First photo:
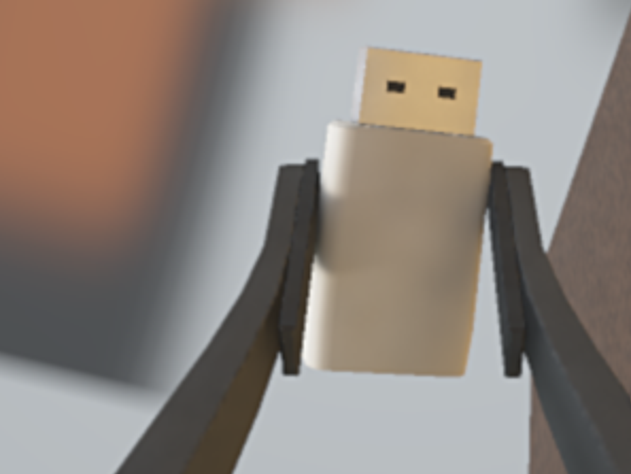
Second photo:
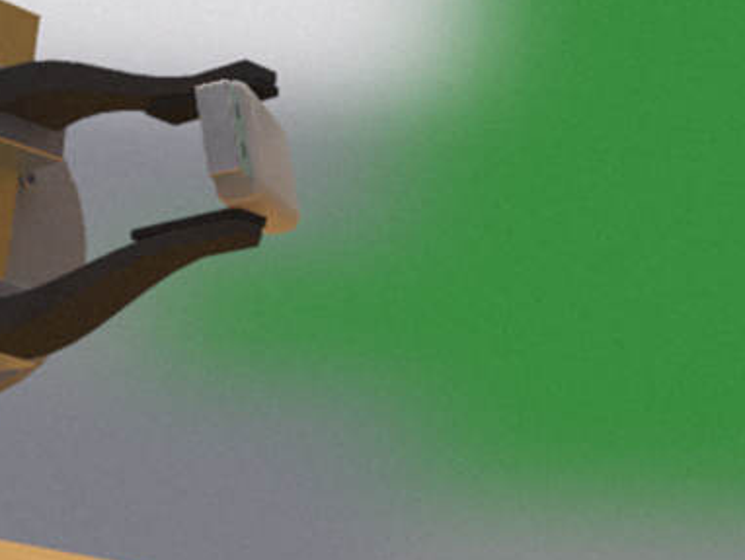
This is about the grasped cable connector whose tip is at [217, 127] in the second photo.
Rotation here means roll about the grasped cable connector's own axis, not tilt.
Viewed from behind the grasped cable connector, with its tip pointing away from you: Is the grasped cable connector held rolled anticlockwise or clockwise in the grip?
Clockwise
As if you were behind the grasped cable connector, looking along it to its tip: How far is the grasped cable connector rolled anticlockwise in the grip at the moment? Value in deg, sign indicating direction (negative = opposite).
-13
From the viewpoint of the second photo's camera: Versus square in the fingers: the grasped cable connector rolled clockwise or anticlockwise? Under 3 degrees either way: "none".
Anticlockwise
